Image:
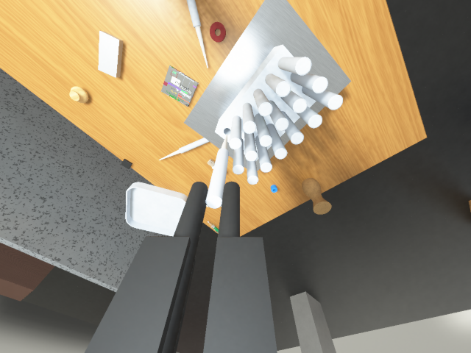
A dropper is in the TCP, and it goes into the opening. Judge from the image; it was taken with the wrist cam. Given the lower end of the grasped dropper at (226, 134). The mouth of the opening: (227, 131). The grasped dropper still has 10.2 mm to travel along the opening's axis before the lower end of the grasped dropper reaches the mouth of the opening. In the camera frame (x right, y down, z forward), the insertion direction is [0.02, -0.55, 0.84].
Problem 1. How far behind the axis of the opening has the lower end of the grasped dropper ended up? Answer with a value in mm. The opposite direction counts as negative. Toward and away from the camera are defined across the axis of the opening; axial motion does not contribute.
0.7

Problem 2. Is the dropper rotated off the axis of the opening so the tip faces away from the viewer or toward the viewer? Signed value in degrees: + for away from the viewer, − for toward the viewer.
0

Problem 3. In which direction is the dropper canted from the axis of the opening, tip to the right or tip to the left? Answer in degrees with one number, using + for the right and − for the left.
0

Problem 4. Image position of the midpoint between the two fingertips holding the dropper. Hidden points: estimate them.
(216, 190)

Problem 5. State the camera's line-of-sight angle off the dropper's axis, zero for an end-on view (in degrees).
21

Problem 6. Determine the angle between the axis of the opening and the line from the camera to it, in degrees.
20

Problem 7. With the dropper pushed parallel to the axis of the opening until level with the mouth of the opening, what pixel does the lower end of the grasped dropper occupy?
(227, 132)
